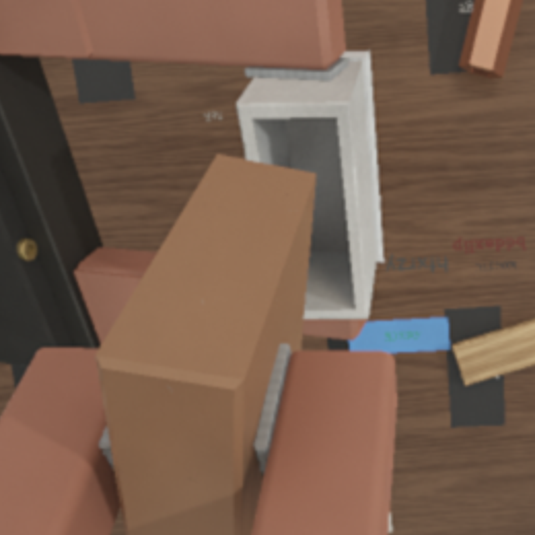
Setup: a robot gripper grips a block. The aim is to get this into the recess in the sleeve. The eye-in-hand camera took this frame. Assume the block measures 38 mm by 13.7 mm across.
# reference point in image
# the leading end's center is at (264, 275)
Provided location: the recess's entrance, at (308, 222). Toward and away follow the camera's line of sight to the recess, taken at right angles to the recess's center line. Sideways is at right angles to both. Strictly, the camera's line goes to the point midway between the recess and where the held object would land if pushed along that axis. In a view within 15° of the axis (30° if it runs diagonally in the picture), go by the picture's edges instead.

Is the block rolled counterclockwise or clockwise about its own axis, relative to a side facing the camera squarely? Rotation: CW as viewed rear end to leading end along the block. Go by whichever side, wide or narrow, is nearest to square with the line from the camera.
Counterclockwise

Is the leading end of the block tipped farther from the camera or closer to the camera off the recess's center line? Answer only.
Closer

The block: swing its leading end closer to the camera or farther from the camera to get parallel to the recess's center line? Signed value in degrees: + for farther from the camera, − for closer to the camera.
+4

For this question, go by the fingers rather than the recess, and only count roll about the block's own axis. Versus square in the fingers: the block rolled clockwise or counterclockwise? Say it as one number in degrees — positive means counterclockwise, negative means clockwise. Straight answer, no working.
-11

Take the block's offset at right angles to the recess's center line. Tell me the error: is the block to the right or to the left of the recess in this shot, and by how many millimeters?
To the left, 4.2 millimeters

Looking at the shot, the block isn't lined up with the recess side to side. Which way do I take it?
Right

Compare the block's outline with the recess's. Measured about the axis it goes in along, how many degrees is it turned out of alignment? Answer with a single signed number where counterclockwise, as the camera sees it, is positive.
-12 degrees

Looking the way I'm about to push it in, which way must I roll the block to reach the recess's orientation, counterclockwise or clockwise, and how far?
Counterclockwise, 12°.

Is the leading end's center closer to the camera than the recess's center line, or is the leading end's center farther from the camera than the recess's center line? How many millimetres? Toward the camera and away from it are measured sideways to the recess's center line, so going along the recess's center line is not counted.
2.6 mm closer

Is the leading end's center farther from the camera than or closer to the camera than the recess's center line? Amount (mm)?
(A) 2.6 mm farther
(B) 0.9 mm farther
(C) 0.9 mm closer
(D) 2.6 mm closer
D
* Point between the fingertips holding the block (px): (224, 371)
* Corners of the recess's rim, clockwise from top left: (251, 118), (337, 117), (356, 310), (285, 310)
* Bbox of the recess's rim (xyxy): [251, 117, 356, 310]
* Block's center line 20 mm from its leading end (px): (233, 355)
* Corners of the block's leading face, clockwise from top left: (224, 157), (311, 175), (295, 368), (225, 356)
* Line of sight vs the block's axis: 36°
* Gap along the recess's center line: 27.2 mm
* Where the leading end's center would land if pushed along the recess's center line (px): (291, 202)
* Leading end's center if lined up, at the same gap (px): (285, 297)
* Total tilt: 4°
